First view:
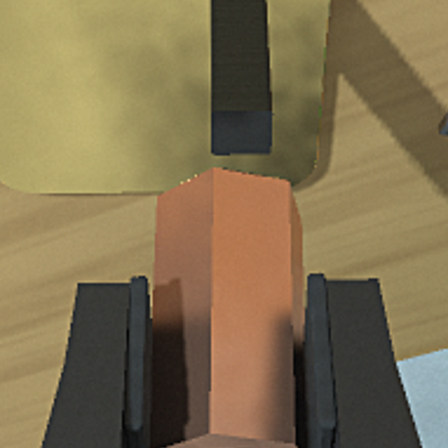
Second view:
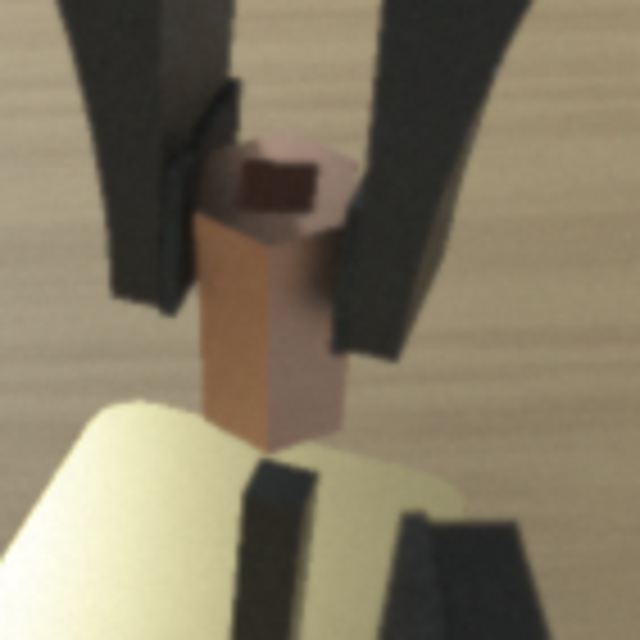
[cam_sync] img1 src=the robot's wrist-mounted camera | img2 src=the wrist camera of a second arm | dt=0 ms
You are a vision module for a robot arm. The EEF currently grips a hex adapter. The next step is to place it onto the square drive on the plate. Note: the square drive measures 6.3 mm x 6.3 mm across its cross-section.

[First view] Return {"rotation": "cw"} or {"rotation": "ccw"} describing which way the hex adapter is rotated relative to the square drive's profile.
{"rotation": "ccw"}
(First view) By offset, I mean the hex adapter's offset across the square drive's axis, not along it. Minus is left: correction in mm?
1.3 mm
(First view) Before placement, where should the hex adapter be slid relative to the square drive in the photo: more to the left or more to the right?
It should be slid more to the right.
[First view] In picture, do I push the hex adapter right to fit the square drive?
Yes
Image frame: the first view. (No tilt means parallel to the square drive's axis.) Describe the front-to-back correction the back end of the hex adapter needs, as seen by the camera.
Leaning toward the camera
